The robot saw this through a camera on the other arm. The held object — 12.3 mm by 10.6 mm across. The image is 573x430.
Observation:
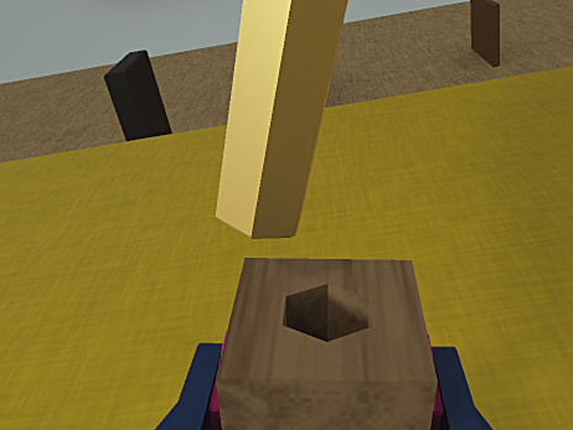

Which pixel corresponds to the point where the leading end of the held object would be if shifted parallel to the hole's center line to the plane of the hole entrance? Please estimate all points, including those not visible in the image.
[262, 280]
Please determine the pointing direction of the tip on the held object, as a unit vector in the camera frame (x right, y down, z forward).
[-0.22, 0.81, 0.55]
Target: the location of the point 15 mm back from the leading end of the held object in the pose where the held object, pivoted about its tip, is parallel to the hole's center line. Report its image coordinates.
[252, 109]
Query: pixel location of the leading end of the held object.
[258, 221]
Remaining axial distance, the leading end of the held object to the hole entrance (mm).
9.4 mm
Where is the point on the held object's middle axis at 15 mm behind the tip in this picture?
[277, 112]
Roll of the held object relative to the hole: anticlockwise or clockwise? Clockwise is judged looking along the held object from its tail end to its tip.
Clockwise
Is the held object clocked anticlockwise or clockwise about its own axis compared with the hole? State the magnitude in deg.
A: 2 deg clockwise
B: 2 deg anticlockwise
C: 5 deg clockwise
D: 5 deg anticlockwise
C
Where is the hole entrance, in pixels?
[327, 310]
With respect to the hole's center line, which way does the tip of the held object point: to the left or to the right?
Left
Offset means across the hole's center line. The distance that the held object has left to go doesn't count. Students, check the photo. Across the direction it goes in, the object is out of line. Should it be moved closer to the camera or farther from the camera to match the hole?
Closer
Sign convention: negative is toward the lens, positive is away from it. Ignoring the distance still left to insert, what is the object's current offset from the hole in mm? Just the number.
8.0
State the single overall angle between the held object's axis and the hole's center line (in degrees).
12
